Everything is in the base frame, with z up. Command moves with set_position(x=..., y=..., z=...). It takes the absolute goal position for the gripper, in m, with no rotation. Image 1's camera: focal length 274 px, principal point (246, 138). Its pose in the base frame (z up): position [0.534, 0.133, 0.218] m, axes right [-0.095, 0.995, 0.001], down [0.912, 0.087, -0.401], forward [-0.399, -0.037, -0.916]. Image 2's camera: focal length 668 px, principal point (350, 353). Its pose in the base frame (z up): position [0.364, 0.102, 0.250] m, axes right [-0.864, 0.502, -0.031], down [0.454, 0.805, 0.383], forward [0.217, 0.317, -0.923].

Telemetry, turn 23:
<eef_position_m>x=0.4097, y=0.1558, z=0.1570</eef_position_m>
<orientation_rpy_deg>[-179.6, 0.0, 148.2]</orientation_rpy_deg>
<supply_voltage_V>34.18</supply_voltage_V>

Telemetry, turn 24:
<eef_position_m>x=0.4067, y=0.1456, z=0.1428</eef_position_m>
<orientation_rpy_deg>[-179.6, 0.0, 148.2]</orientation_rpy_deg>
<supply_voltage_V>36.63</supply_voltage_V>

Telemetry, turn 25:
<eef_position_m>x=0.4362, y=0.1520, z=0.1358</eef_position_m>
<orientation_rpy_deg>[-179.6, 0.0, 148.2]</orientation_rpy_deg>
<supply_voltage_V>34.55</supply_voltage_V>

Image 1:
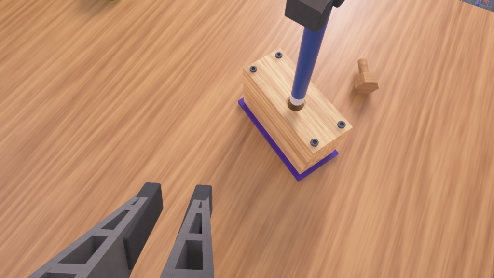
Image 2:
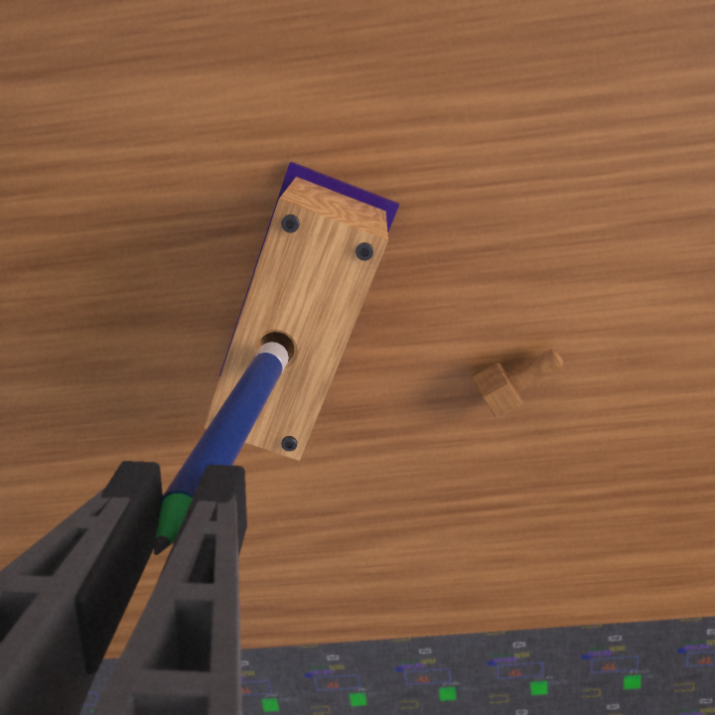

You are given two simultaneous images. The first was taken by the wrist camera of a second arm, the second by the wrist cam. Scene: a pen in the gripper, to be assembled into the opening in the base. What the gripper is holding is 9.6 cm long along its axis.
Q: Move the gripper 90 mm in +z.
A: set_position(x=0.4362, y=0.1520, z=0.2258)
